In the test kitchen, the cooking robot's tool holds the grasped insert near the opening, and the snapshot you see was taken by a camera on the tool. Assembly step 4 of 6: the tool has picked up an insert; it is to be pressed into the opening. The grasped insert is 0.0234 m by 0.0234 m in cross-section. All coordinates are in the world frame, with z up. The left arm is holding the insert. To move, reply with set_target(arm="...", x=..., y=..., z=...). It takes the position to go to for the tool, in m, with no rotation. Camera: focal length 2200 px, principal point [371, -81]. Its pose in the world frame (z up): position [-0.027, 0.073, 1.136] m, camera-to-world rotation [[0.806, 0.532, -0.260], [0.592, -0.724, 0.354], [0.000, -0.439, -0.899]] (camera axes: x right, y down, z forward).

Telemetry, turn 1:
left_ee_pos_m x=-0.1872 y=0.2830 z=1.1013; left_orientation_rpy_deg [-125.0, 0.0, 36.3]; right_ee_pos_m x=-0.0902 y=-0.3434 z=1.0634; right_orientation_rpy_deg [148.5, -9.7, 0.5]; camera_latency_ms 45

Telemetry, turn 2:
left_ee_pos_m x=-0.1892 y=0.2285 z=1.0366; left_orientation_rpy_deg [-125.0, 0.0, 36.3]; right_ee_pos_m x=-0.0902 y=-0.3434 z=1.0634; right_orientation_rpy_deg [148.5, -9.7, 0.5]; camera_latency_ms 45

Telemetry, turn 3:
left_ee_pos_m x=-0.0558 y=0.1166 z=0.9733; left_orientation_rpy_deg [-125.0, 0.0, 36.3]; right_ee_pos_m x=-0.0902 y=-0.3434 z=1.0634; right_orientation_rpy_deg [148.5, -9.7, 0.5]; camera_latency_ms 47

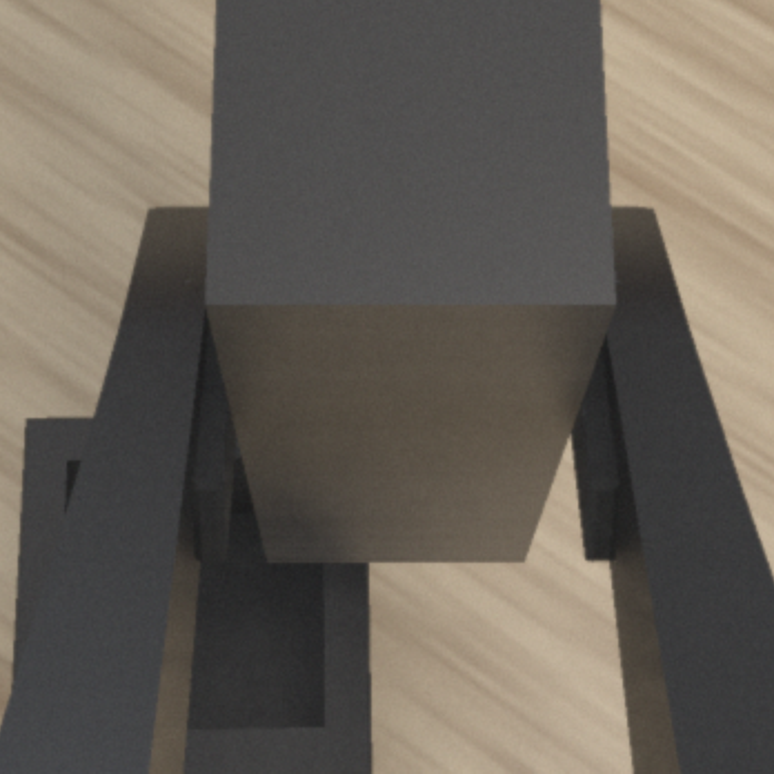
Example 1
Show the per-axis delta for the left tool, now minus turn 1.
x=0.1314 y=-0.1664 z=-0.1280

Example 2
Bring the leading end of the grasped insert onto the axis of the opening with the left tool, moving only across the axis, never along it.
set_target(arm="left", x=-0.0656, y=0.0960, z=0.9733)
